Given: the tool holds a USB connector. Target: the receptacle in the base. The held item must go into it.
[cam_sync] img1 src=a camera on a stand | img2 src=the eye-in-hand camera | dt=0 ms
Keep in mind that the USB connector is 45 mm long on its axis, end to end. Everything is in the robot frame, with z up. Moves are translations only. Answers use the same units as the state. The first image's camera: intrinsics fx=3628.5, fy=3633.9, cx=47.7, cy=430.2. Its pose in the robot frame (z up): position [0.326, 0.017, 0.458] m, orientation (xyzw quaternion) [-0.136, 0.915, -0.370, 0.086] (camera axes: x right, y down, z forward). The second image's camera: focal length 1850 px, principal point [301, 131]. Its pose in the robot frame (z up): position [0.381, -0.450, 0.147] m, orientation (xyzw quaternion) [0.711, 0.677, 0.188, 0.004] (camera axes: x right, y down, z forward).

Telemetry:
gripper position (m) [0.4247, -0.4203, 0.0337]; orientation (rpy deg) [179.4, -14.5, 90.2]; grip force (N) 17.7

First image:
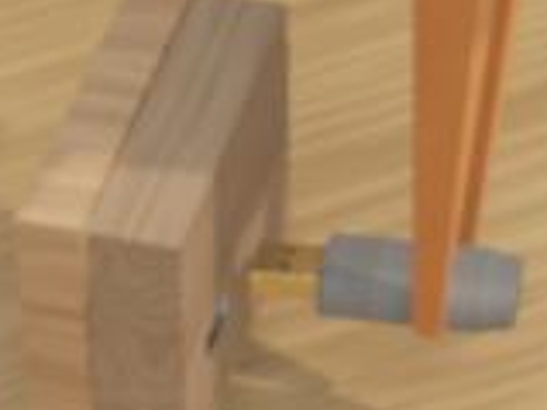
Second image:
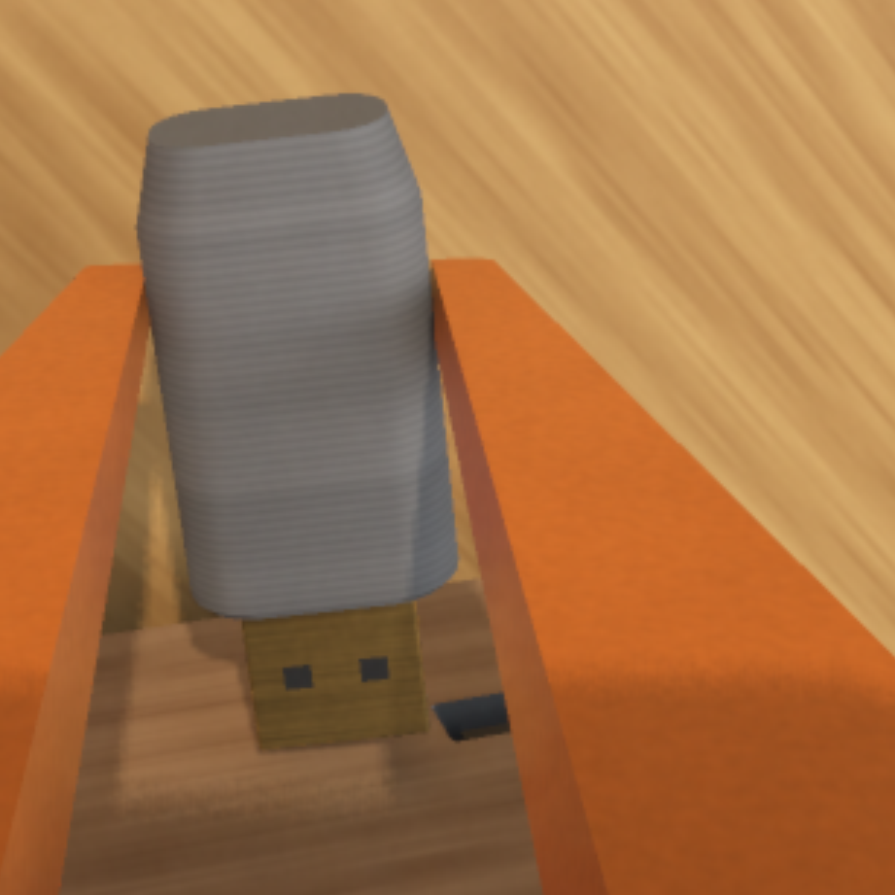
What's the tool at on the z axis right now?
0.0337 m
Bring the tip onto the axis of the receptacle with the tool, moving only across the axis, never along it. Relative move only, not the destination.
[0.0000, 0.0142, -0.0018]
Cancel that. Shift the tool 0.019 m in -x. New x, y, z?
[0.4057, -0.4203, 0.0337]
